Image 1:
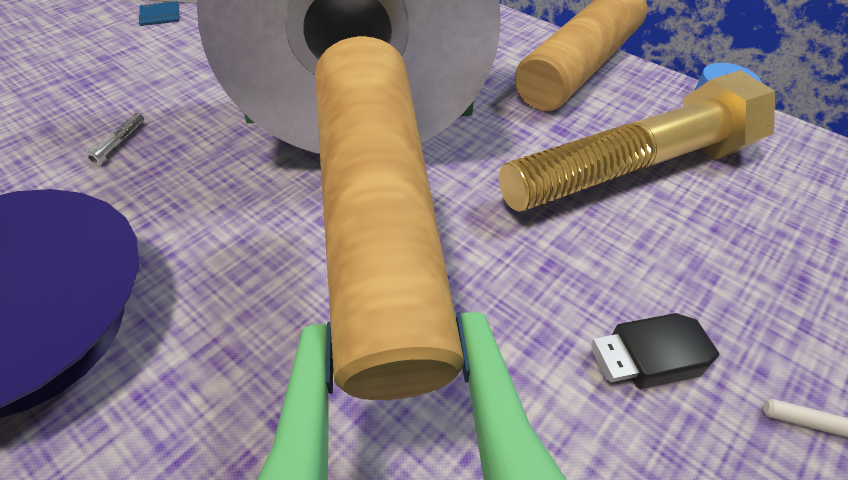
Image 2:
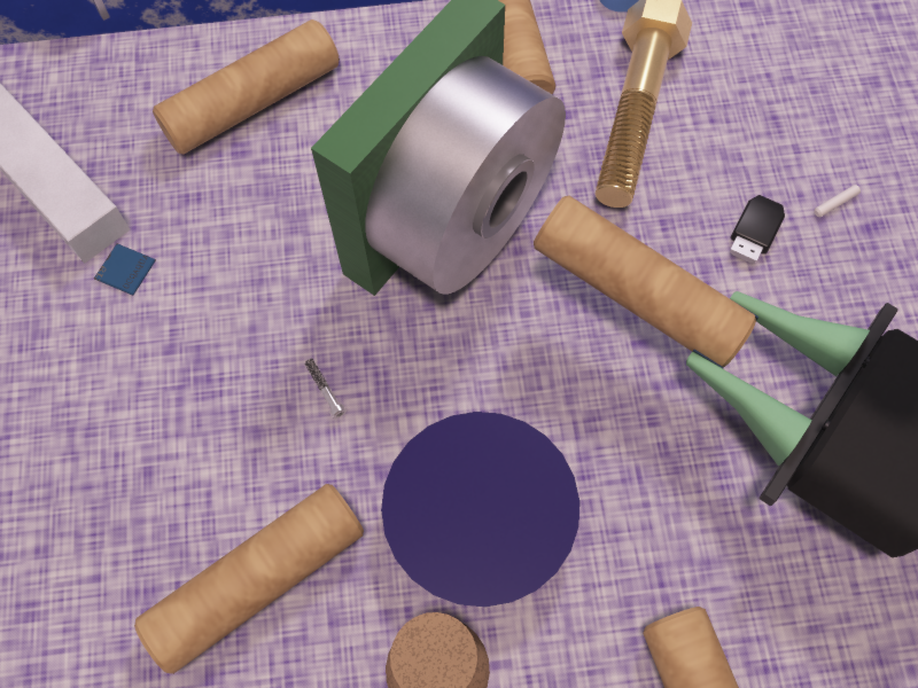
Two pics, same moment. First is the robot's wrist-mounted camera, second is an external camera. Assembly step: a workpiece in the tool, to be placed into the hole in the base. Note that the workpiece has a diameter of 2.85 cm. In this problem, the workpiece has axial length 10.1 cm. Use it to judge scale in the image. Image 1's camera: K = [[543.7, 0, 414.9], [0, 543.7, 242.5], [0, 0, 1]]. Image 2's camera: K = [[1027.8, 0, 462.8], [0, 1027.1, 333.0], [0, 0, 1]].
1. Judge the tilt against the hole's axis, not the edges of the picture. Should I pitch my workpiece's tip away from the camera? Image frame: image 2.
Yes.
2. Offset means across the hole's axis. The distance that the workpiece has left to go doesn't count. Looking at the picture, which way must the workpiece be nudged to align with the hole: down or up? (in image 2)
Down
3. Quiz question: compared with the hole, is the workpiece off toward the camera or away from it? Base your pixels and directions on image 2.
Away from it
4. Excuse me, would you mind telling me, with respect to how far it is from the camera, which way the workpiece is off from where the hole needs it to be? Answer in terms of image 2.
Too far from the camera
